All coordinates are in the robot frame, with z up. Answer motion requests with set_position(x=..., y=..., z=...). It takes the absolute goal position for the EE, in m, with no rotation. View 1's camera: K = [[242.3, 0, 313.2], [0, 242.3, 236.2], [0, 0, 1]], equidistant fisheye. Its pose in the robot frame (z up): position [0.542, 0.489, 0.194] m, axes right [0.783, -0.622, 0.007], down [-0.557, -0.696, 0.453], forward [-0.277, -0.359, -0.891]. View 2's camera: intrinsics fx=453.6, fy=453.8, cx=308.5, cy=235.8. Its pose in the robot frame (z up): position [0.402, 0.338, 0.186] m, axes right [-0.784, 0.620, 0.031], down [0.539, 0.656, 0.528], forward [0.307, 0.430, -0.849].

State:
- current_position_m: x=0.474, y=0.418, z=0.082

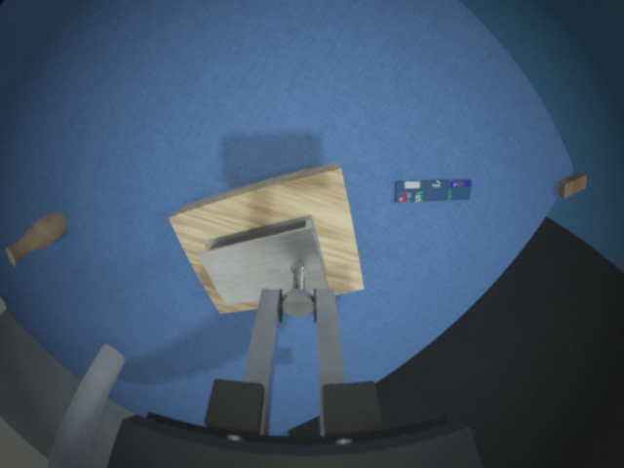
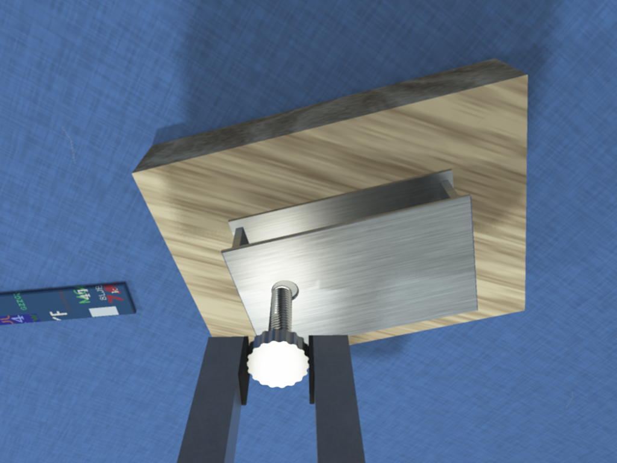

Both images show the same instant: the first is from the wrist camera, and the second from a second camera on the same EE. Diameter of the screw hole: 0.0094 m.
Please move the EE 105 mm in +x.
set_position(x=0.579, y=0.418, z=0.082)
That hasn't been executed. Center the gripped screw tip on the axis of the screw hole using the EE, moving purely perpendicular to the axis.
set_position(x=0.473, y=0.419, z=0.082)
